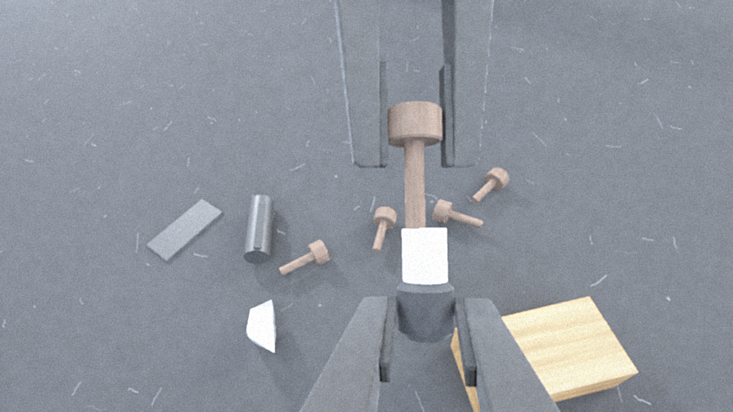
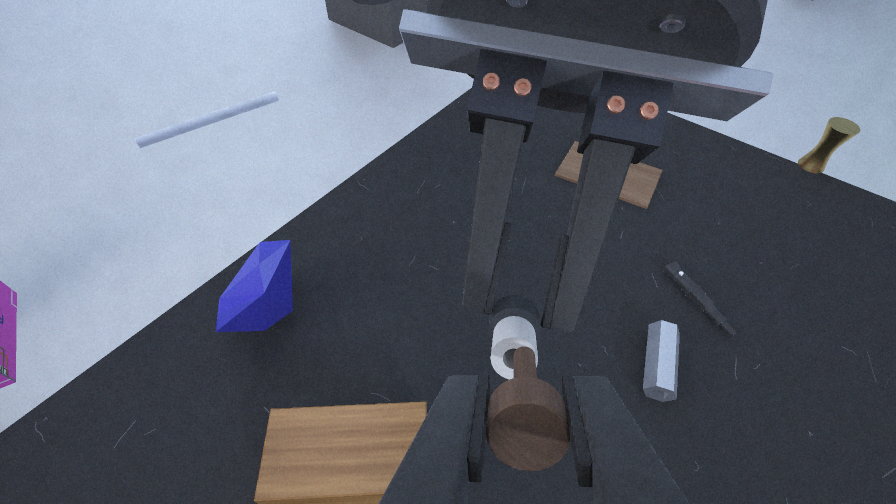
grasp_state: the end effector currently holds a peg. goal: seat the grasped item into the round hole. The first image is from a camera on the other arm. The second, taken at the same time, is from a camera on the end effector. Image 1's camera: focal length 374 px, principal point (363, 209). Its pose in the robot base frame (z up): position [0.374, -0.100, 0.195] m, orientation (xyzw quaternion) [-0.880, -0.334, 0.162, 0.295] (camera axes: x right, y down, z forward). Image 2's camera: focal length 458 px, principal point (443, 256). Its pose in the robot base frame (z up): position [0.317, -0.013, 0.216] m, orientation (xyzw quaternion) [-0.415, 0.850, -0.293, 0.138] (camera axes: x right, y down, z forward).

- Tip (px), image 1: (415, 228)
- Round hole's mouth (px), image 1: (423, 228)
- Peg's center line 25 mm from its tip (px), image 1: (413, 126)
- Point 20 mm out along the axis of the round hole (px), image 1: (422, 147)
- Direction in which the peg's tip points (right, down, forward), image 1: [0.02, 1.00, -0.04]
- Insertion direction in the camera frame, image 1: [0.02, 1.00, -0.04]
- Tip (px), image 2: (524, 355)
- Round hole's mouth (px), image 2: (514, 358)
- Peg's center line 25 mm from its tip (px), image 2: (526, 422)
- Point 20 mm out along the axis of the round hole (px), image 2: (513, 409)
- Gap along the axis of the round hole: 0.2 mm
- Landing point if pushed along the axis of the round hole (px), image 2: (524, 355)
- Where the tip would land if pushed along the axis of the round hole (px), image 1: (415, 229)

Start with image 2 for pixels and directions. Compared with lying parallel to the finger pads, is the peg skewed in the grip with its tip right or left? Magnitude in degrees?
0 degrees

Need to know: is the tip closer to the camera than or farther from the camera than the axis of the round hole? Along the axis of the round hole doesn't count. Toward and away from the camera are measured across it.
Closer

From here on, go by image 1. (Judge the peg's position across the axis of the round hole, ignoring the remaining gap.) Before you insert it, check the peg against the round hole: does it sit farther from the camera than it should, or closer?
Closer

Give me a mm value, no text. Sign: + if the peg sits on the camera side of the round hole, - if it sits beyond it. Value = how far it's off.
1.4
